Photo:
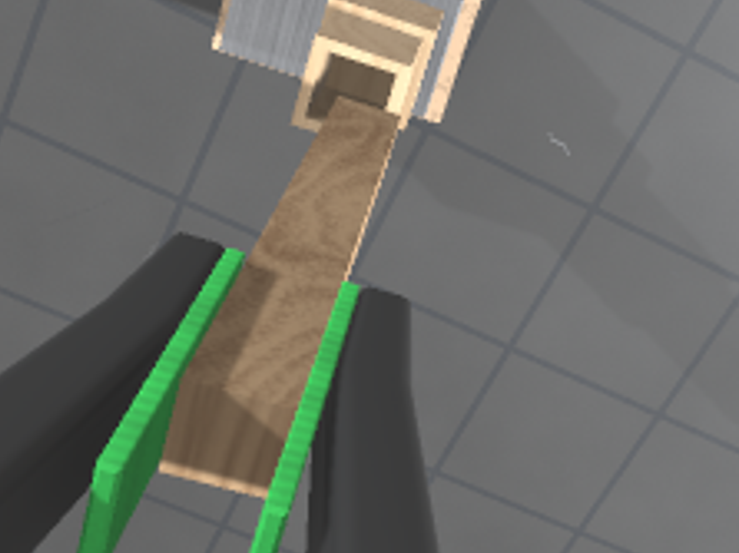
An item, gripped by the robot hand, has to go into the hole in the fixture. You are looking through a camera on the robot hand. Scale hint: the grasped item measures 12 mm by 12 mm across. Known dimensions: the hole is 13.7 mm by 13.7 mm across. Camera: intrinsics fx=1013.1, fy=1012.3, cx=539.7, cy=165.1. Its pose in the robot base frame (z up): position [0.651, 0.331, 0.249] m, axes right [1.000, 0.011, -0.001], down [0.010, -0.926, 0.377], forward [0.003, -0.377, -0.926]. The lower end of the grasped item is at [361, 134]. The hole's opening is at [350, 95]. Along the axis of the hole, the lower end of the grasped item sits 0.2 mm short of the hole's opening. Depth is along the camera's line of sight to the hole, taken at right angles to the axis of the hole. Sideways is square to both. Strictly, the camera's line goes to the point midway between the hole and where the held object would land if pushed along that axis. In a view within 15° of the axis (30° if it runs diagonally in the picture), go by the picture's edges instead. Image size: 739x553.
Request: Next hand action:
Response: Move the item 5.0 mm left and 5.9 mm closer to the camera. Then slide it straight in.
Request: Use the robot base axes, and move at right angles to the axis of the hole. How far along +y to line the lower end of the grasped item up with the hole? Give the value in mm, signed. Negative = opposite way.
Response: 7.5
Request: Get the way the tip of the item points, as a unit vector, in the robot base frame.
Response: [-0.01, 0.00, -1.00]
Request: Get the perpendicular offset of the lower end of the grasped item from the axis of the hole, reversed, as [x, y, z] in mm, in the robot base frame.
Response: [-1.7, 7.5, 0.0]
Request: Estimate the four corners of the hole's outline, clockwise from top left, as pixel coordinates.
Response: [323, 49], [396, 74], [375, 140], [304, 117]
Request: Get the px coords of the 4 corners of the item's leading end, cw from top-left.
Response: [338, 95], [401, 115], [384, 172], [322, 153]
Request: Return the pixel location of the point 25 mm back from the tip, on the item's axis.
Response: [338, 188]
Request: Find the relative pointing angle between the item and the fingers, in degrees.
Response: 0
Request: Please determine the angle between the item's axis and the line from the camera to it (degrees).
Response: 22
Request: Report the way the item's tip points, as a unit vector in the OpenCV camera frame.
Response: [-0.01, -0.38, 0.93]
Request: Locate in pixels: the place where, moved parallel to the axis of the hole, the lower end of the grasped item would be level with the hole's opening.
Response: [361, 134]
